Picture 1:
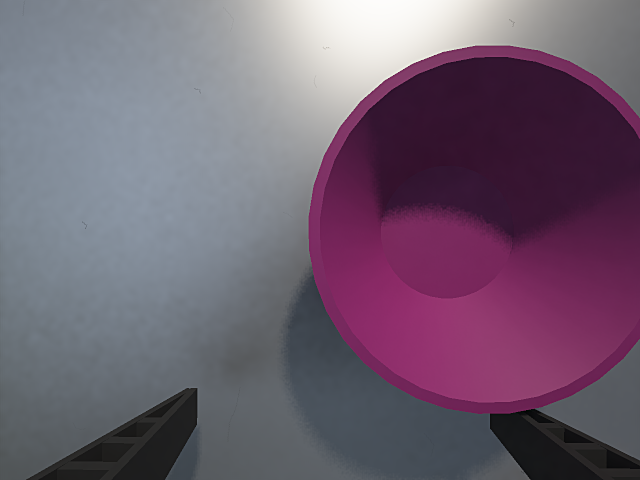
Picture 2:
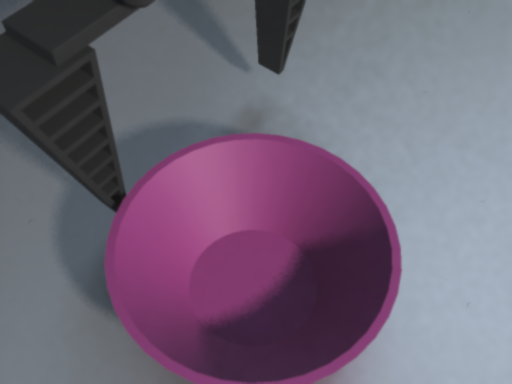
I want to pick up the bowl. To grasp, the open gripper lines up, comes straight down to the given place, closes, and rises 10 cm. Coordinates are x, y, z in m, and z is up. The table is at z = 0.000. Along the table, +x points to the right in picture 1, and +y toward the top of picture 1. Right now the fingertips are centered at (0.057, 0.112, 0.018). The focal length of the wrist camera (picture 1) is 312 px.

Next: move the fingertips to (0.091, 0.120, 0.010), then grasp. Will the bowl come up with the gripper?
No.

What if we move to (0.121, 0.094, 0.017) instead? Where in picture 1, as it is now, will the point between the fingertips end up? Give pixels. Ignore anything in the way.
(513, 454)

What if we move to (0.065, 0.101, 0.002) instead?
(361, 414)

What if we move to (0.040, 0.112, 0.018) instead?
(298, 410)
